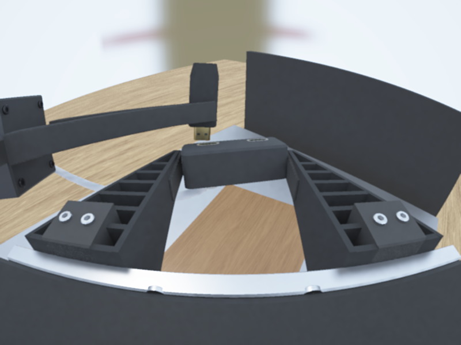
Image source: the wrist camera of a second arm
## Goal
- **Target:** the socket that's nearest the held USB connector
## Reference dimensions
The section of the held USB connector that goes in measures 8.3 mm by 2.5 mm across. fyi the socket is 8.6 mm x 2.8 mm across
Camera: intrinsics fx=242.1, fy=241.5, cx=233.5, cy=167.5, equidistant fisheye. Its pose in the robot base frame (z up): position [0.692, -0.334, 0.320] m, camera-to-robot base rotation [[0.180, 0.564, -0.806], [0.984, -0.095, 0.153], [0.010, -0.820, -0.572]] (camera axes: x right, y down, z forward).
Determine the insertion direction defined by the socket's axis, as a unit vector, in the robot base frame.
[0.28, 0.00, -0.96]

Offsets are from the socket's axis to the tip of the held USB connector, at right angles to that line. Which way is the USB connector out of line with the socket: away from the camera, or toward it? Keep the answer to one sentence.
It is out of line away from the camera.

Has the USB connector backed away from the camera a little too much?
Yes

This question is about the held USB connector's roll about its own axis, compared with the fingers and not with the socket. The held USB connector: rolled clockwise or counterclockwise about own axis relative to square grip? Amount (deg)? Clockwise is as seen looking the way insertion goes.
Can't tell exactly from this view: probably between 21° clockwise and 7° counterclockwise. A closer look or another angle would help.

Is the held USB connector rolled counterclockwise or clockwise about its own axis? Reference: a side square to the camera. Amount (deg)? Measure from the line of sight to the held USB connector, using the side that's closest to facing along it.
Unclear from this view: somewhere between 10° clockwise and 19° counterclockwise. I'd look again from closer, or from another side.

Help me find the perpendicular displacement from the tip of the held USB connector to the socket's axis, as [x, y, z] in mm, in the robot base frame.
[6.8, 2.5, 2.0]

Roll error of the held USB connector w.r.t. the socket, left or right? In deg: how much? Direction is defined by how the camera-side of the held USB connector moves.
Unclear from this view: somewhere between 10° left and 18° right. A closer look or another angle would help.

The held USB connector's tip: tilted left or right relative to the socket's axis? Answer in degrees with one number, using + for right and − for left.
-6

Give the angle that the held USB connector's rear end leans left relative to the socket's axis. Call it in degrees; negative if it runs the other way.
-6

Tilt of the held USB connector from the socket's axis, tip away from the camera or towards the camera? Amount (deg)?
2° away

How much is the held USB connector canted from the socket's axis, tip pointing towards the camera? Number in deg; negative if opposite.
-2

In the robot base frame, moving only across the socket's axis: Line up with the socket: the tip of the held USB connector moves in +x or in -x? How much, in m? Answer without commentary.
0.0068 m +x

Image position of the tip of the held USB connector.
(201, 140)

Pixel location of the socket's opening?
(208, 143)

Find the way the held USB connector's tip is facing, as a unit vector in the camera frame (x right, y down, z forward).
[-0.06, 0.94, 0.34]

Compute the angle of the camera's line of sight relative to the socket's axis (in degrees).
77

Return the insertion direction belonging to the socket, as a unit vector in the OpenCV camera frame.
[0.04, 0.95, 0.32]

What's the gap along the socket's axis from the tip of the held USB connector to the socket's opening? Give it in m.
0.0005 m

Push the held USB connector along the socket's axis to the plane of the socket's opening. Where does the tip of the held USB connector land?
(202, 141)

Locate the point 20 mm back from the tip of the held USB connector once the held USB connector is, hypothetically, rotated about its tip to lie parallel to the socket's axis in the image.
(199, 100)

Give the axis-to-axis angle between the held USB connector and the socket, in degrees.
6

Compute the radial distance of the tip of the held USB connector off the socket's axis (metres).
0.0075
